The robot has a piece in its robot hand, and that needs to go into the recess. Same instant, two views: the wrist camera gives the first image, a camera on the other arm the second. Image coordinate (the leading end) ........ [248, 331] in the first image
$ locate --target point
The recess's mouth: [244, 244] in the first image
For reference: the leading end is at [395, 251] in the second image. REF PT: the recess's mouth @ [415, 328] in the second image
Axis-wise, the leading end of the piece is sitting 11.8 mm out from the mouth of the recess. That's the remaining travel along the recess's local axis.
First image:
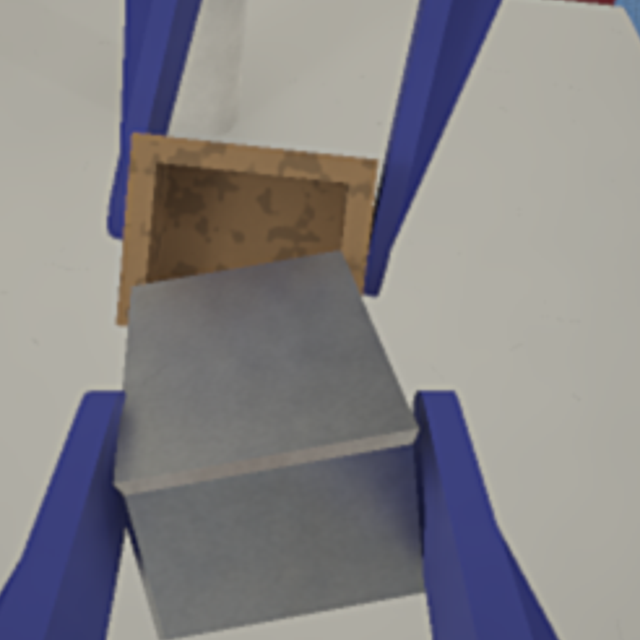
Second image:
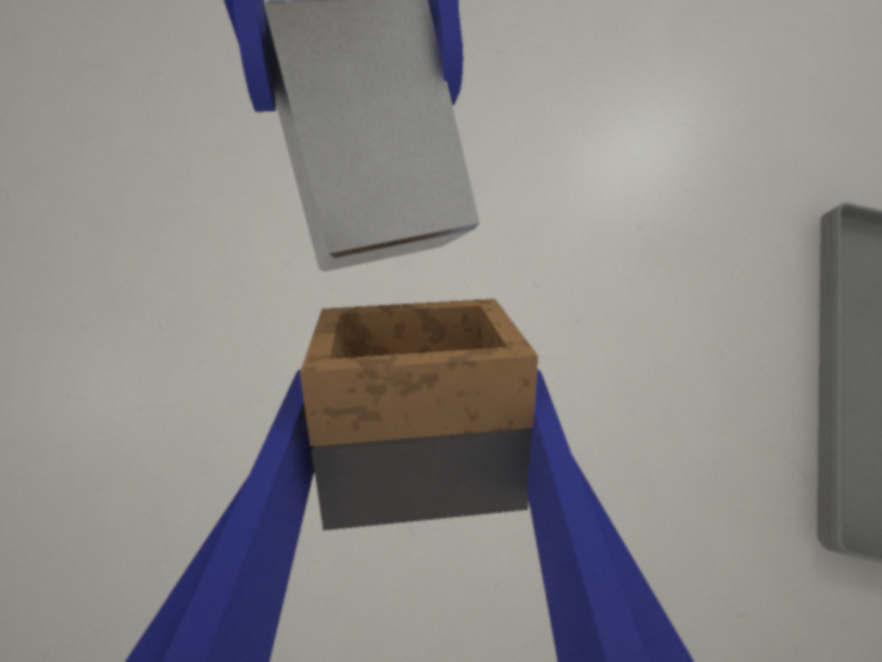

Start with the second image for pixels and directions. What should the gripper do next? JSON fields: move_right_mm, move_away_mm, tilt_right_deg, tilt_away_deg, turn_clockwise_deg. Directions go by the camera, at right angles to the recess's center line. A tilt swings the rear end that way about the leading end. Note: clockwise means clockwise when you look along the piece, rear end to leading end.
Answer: {"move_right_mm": 2.9, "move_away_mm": -10.9, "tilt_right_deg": 11, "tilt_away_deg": -18, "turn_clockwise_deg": 15}

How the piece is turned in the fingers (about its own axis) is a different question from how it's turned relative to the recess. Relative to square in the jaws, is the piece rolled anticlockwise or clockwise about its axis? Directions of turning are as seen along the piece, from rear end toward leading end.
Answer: anticlockwise

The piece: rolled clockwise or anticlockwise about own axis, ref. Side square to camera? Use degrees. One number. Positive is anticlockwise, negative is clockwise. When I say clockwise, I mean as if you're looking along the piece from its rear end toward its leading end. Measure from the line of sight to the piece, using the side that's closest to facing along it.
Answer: 15.5
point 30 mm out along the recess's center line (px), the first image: [224, 260]
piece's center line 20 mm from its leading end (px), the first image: [261, 415]
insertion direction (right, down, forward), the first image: [0.05, -0.12, 0.99]
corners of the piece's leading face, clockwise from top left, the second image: [334, 258], [474, 229], [441, 247], [324, 271]
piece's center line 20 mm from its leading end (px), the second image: [369, 148]
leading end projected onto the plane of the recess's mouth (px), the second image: [398, 309]
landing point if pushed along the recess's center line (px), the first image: [253, 318]

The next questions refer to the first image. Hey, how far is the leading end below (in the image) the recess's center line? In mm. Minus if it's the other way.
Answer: 11

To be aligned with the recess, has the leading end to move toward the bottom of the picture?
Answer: no

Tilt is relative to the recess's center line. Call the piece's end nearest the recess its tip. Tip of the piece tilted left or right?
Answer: Left

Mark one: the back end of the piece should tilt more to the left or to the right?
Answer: left
